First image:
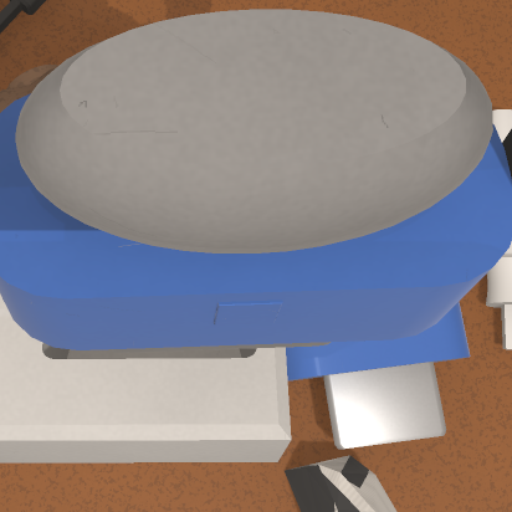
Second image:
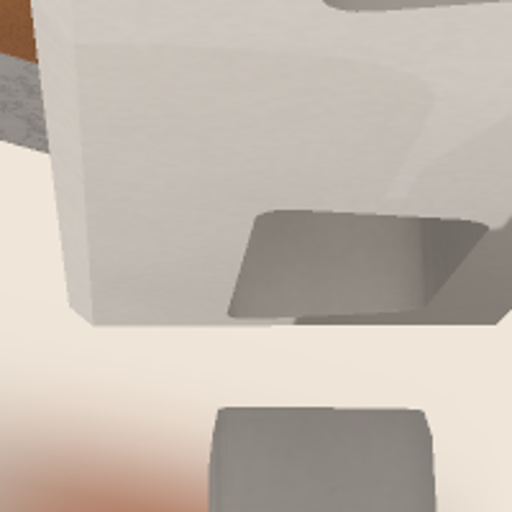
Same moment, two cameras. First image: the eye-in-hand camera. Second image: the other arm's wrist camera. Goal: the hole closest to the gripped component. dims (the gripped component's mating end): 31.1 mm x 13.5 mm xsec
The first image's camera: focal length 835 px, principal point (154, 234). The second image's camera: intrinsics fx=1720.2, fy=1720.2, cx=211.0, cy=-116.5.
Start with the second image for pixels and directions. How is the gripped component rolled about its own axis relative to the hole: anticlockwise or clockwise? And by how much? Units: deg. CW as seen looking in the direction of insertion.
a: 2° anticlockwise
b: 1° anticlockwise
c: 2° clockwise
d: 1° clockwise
a
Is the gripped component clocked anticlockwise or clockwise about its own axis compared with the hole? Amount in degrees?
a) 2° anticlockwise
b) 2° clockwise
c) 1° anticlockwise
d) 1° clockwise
a
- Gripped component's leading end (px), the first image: (216, 305)
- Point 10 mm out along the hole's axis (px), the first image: (146, 289)
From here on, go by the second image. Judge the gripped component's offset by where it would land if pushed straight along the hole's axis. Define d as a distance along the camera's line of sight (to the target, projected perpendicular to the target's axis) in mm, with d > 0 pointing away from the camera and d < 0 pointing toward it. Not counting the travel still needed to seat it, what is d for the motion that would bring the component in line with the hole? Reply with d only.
-9.4
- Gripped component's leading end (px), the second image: (310, 429)
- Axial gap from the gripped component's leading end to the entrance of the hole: 8.5 mm
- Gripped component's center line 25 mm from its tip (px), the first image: (232, 230)
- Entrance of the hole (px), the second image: (347, 271)
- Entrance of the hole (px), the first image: (149, 313)
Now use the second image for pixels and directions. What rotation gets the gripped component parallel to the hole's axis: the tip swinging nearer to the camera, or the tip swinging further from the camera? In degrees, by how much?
2° further
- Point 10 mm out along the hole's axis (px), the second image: (355, 433)
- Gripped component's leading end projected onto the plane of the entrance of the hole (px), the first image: (214, 324)
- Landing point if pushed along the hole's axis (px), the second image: (305, 301)
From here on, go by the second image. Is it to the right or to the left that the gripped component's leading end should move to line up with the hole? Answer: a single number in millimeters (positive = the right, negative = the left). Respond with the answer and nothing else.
2.9
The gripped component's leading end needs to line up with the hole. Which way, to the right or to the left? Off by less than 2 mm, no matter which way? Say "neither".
Right
